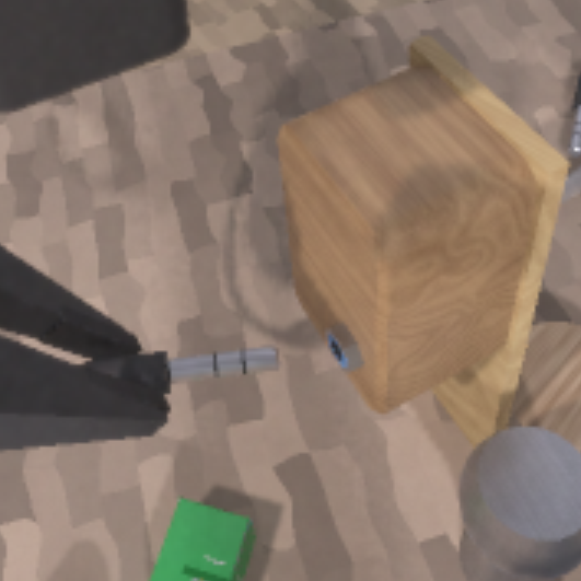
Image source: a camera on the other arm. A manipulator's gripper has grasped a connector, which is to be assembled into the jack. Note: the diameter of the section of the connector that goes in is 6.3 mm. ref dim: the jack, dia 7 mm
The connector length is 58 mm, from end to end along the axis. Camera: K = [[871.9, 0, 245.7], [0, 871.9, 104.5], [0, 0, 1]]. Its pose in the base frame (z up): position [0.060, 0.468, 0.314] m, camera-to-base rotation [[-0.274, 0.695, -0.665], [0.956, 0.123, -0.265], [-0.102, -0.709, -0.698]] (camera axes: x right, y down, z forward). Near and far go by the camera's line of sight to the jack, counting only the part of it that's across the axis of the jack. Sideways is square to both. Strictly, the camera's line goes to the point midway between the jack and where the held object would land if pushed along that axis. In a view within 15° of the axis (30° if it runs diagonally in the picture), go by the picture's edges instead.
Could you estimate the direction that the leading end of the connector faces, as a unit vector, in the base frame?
[-0.37, 0.93, -0.02]
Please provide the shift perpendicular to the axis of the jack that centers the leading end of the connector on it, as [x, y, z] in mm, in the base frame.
[2.3, 2.2, -6.1]
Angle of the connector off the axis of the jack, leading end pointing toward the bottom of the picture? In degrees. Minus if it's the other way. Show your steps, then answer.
Leading end at (279, 357)
30 mm back along its center line: (167, 371)
If it were straight, that would be at (177, 410)
The difference has a component of 39.5 px toward the top of the picture
At about 3.93 px/mm, that's 39.5 / 3.93 = 10.1 mm
Its tail end leans asin(10.1 / 30) = 20° that way, so its leading end points toward the bottom of the picture
Final answer: 20
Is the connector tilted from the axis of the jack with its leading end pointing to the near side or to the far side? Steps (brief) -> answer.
If it were straight, the connector would be seen about 80° from end-on
It's seen about 89° from end-on
Its tail end leans 89 - 80 = 9° to the far side, so its leading end points to the near side
Final answer: near side
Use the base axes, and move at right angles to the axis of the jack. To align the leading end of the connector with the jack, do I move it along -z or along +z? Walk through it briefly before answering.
Move toward the bottom of the picture ≈ 5.6 mm, along [0.65, 0.61, -0.46]
Move to the far side ≈ 4.0 mm, along [-0.33, -0.31, -0.89]
z: 5.6 × -0.46 + 4.0 × -0.89 = -6.1 mm
Final answer: -z
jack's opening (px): (337, 350)
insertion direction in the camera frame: [0.89, -0.38, 0.26]
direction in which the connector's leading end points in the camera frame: [0.99, -0.13, 0.02]
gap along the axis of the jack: 16.0 mm
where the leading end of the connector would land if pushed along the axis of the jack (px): (330, 330)
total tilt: 21°
